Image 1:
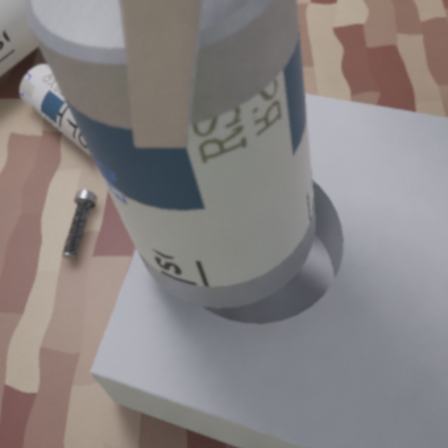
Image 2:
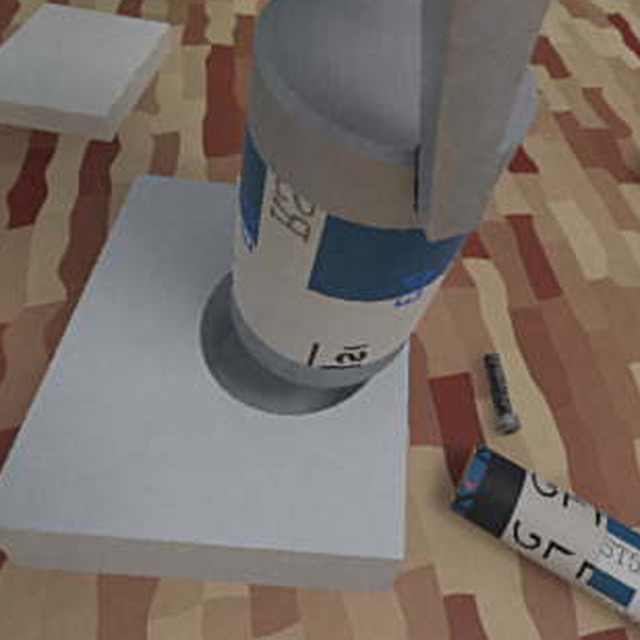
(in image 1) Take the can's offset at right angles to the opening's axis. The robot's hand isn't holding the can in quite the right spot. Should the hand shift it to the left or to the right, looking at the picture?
It should shift it to the right.

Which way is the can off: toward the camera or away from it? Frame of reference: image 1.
Toward the camera, 1.0 mm.

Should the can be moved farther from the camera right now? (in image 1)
Yes

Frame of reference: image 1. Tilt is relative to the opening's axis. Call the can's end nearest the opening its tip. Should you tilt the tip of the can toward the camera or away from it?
away

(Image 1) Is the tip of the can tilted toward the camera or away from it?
toward

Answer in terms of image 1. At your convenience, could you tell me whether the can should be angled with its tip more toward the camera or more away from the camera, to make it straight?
Away

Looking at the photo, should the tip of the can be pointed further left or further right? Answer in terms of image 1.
It should be pointed further left.

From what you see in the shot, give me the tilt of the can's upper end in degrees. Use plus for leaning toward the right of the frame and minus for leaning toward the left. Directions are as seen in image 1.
-5°
